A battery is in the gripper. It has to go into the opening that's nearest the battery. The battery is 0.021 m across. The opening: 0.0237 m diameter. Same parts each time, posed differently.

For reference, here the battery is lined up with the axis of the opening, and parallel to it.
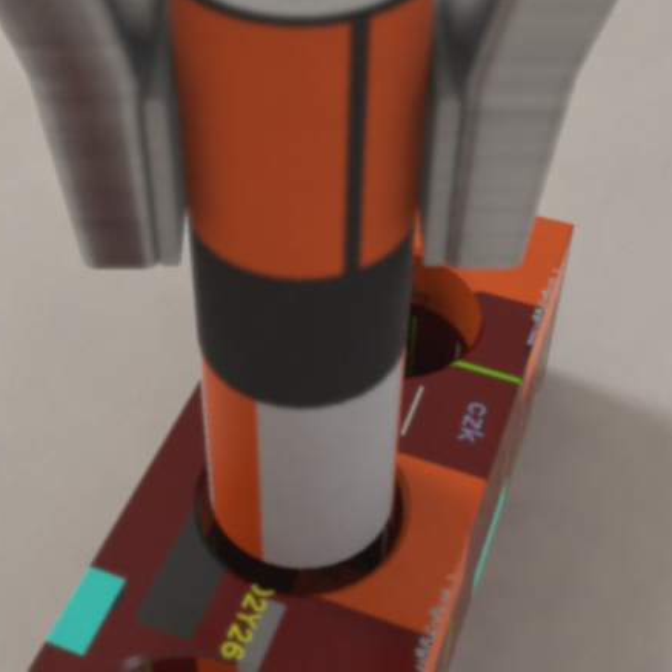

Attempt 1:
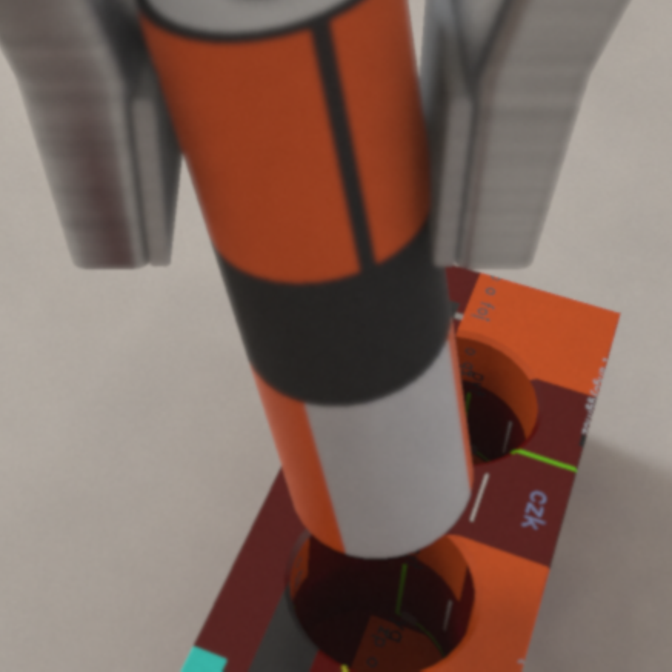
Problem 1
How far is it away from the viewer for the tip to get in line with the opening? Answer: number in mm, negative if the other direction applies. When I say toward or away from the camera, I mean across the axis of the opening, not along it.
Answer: -0.1
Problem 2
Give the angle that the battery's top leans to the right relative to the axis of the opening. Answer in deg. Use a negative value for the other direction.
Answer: -11
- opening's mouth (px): (383, 584)
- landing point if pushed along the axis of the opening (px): (368, 581)

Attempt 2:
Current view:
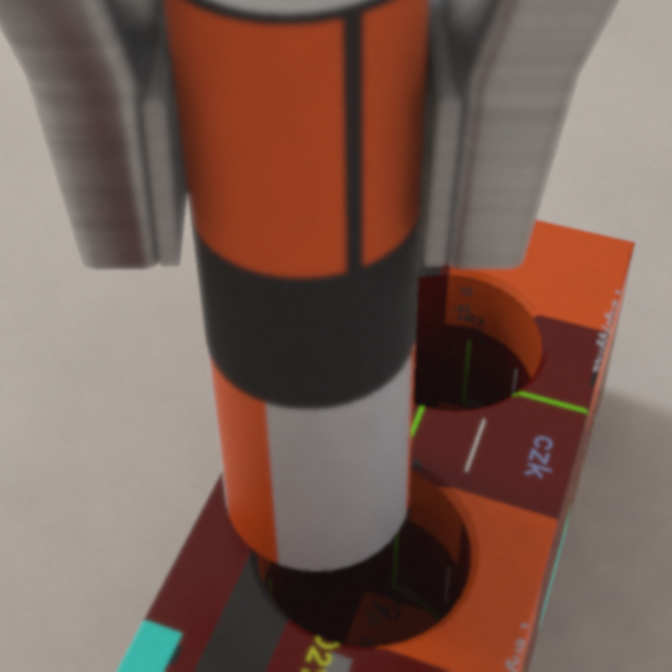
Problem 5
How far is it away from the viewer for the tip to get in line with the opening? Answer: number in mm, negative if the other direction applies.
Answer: -6.7
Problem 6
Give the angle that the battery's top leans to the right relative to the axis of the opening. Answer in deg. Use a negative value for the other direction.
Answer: 0
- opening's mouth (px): (364, 544)
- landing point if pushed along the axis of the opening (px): (317, 493)

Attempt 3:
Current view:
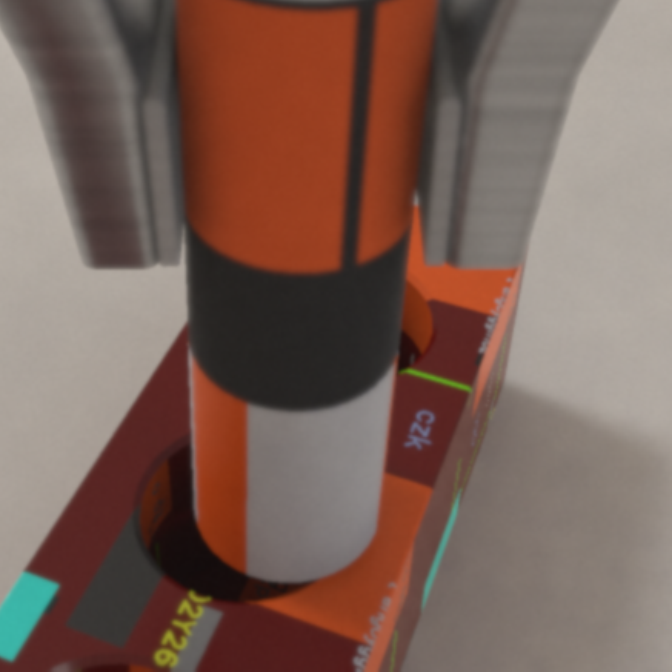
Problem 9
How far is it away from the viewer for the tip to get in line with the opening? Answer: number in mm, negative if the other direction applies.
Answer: 0.2
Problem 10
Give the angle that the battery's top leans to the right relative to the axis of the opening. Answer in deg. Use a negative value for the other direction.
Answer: 1
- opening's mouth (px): (243, 506)
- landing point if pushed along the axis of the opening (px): (287, 507)

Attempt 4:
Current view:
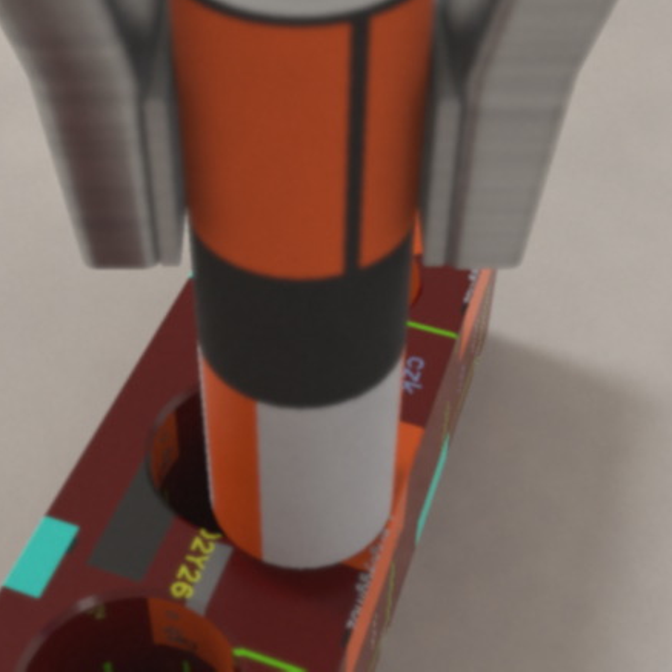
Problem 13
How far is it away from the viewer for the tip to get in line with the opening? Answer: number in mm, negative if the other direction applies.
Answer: 7.9
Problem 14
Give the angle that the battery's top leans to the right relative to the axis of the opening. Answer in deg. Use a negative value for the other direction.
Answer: 0
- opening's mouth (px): (248, 450)
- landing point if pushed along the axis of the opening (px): (301, 504)

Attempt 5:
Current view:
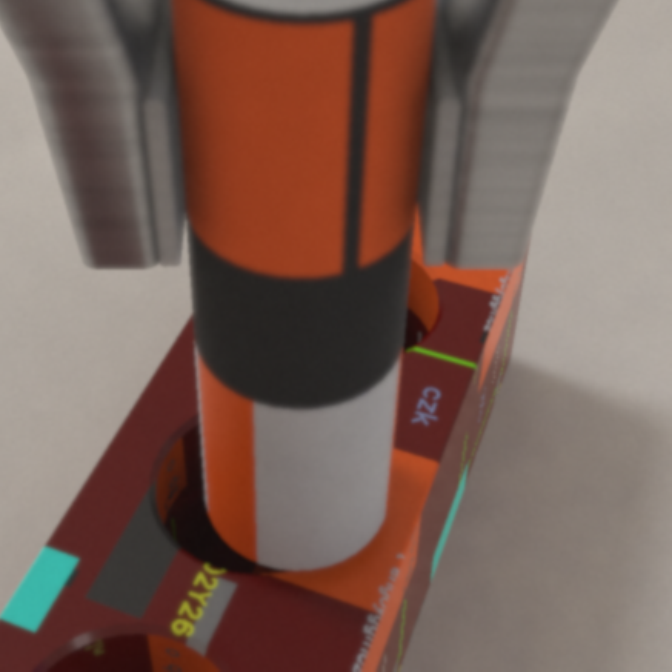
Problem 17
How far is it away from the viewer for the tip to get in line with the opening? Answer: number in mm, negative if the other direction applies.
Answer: 3.0
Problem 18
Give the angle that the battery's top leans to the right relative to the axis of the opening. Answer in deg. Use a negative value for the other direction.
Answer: 1
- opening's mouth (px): (256, 481)
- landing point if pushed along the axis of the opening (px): (296, 502)

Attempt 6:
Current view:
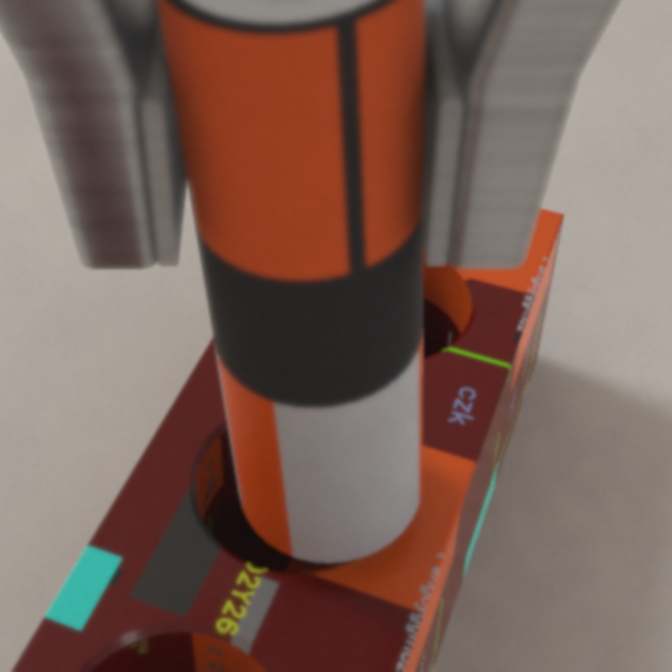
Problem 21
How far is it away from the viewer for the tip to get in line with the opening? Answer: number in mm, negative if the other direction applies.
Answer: 2.5
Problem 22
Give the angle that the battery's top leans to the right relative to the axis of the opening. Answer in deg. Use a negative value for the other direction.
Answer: -4
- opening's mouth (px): (295, 481)
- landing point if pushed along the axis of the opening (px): (330, 499)

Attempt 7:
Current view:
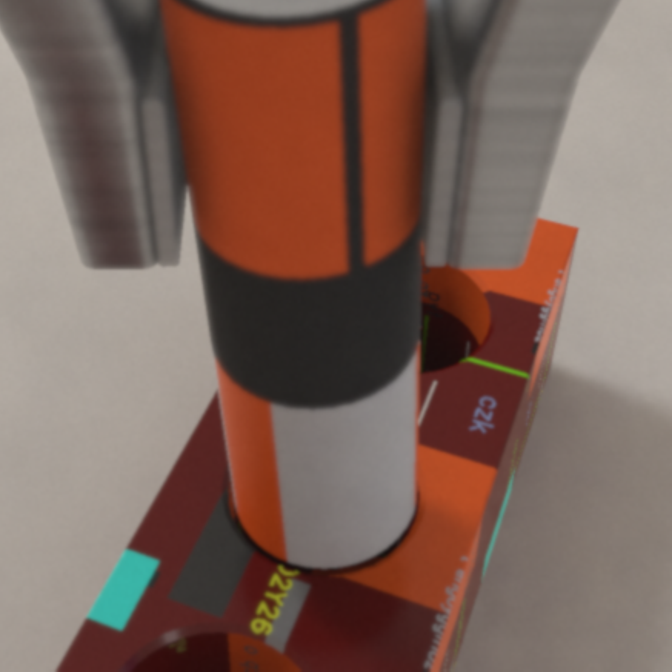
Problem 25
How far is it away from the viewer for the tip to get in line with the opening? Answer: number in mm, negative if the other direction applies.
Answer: 6.6
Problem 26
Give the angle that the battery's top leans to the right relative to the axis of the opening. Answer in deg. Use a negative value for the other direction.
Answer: -3
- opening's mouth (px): (324, 487)
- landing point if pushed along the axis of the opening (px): (324, 533)
